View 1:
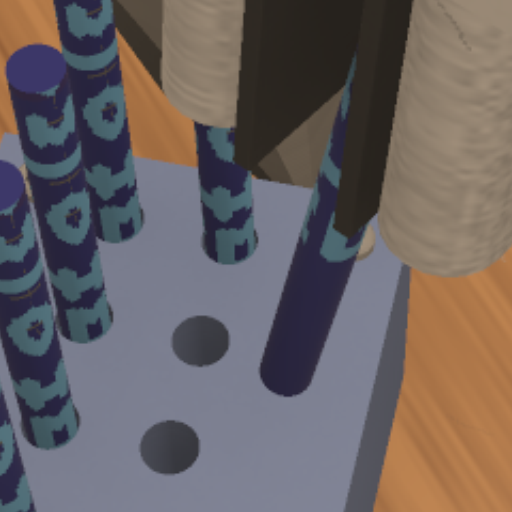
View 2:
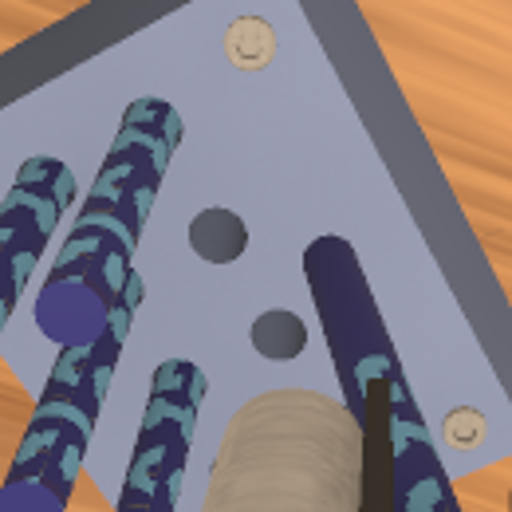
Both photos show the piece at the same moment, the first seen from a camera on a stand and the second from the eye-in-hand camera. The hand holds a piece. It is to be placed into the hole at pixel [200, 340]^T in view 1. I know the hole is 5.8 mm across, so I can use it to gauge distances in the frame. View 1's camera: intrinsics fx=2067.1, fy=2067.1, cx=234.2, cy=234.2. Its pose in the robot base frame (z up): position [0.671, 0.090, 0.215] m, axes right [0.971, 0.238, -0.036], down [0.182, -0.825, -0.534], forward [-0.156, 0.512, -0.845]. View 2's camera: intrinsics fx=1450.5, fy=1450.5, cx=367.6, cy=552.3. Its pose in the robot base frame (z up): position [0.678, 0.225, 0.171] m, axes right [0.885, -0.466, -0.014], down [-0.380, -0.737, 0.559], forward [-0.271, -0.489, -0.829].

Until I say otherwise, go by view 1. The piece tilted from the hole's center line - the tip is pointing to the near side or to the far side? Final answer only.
far side

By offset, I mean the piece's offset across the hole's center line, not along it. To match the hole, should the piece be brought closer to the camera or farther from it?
Farther

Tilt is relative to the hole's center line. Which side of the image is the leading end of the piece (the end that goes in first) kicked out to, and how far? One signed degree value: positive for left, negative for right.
8°

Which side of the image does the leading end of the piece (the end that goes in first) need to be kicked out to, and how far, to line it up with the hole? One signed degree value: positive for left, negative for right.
-8°
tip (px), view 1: (286, 371)
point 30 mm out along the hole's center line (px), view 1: (183, 171)
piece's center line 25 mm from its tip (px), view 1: (326, 250)
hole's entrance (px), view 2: (218, 235)
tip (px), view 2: (329, 261)
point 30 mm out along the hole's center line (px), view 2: (181, 376)
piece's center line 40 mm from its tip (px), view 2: (400, 458)
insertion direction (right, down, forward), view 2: [0.01, -0.56, 0.83]
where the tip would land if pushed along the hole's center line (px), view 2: (332, 234)
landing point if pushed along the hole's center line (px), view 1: (287, 404)

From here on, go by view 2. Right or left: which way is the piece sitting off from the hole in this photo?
right

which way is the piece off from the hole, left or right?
right
